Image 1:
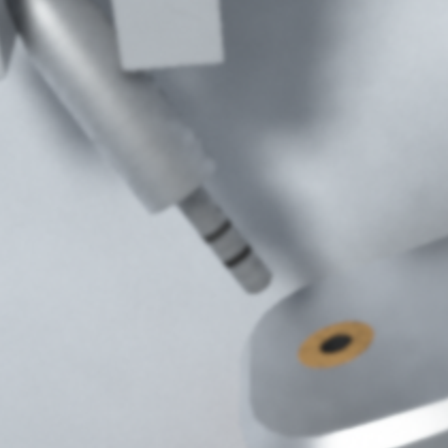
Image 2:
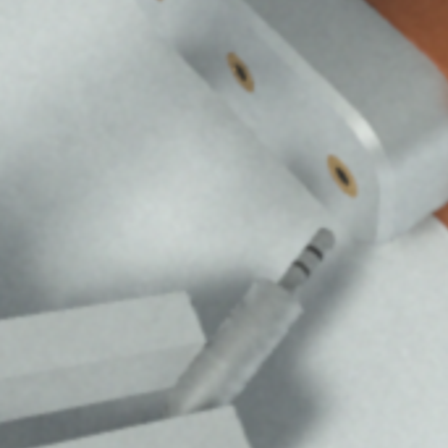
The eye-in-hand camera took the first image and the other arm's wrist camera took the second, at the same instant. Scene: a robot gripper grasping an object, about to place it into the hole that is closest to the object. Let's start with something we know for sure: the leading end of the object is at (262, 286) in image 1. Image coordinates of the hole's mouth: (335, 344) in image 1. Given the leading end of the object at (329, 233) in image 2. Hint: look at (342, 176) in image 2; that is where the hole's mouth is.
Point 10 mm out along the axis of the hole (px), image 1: (306, 266)
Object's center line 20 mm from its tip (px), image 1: (147, 142)
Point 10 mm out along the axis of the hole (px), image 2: (295, 207)
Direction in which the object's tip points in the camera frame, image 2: [0.56, -0.70, 0.44]
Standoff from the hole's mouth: 7 mm
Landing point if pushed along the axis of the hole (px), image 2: (363, 210)
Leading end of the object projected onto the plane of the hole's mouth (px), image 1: (284, 341)
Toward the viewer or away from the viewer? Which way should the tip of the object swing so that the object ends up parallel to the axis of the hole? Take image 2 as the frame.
Toward
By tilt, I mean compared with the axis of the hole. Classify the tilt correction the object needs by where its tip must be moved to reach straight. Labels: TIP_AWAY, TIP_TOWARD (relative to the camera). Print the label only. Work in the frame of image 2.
TIP_TOWARD
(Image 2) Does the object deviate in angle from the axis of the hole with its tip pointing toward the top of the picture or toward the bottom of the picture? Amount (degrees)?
Up, 16.2°
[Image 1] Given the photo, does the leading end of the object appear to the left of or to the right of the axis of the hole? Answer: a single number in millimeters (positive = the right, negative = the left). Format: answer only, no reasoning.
-5
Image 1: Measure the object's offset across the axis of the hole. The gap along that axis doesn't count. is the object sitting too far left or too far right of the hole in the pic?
too far left
